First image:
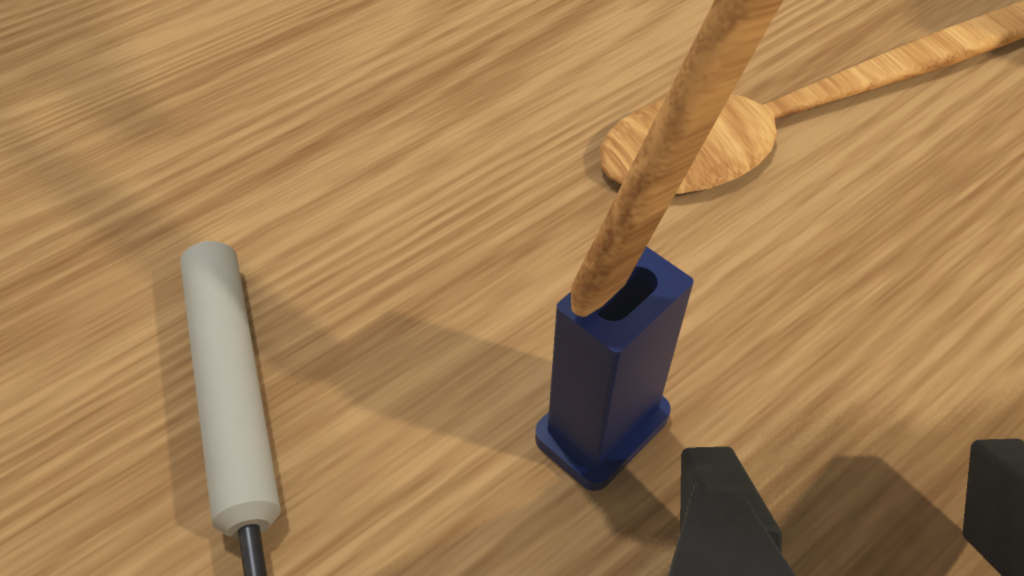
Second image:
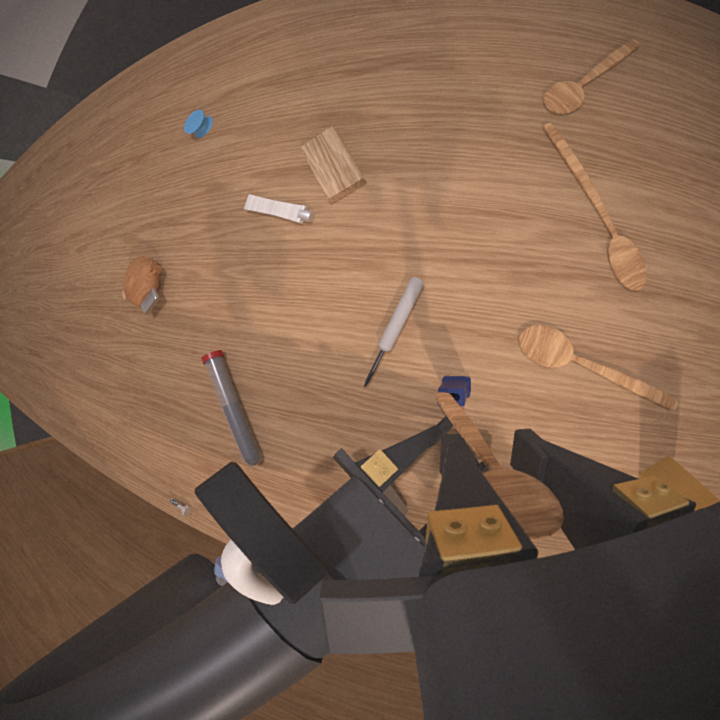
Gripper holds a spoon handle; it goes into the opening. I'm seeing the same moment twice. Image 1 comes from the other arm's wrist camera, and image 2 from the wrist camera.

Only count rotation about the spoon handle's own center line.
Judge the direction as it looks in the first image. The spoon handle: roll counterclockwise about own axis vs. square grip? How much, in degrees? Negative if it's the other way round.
0.0
